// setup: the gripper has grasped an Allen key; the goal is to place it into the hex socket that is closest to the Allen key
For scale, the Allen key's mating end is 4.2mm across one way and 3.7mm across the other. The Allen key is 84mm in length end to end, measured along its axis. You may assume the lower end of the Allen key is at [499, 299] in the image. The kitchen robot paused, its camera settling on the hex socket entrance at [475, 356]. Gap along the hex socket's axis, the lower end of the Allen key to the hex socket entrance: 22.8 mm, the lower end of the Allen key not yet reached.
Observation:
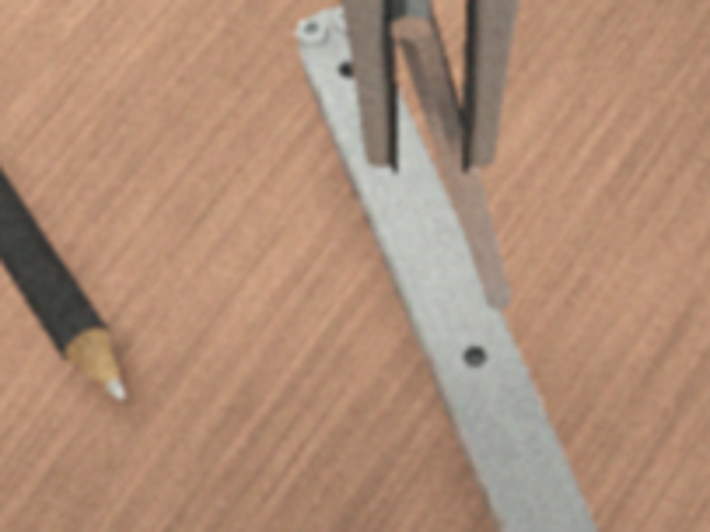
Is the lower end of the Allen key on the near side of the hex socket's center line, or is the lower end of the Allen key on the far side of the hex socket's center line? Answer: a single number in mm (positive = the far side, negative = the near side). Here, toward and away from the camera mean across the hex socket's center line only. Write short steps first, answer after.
Tip at [499, 299], hex socket at [475, 356]
Gap along the axis ≈ 22.8 mm
Pushed straight in, it lands at [497, 349]
Its miss has a component of 7.7 px to the far side
Scale that way ≈ 5.52 px/mm
Offset = 7.7 / 5.52 = 1.4 mm
Final answer: 1.4

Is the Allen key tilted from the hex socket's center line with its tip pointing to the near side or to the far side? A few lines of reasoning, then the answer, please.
Tip at [499, 299]
50 mm back along its center line: [456, 158]
If it were straight, that would be at [503, 138]
The difference has a component of 19.0 px to the near side
At about 7.52 px/mm, that's 19.0 / 7.52 = 2.5 mm
Its top leans asin(2.5 / 50) = 3° that way, so its tip points to the far side
Final answer: Far side

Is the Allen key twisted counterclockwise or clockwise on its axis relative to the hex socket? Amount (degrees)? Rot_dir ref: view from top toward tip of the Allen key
Unclear from this view: probably between 37° clockwise and 1° clockwise. I'd look again from closer, or from another side.

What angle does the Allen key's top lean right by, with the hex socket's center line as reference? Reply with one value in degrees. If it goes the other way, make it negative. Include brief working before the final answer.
Tip at [499, 299]
50 mm back along its center line: [456, 158]
If it were straight, that would be at [503, 138]
The difference has a component of 47.0 px left
At about 8.68 px/mm, that's 47.0 / 8.68 = 5.4 mm
Its top leans asin(5.4 / 50) = 6° that way, so its tip points right
Final answer: -6

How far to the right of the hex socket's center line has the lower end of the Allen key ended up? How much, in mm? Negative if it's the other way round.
3.8

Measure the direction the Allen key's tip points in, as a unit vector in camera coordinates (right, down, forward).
[0.15, 0.21, 0.97]

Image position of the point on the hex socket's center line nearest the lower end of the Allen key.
[474, 307]
